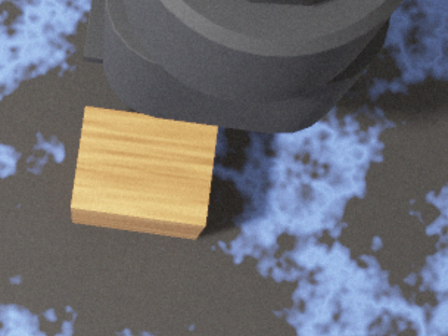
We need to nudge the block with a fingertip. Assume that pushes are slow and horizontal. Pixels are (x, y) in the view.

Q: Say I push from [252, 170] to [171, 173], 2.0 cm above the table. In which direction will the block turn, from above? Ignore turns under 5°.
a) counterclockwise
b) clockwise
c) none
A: c
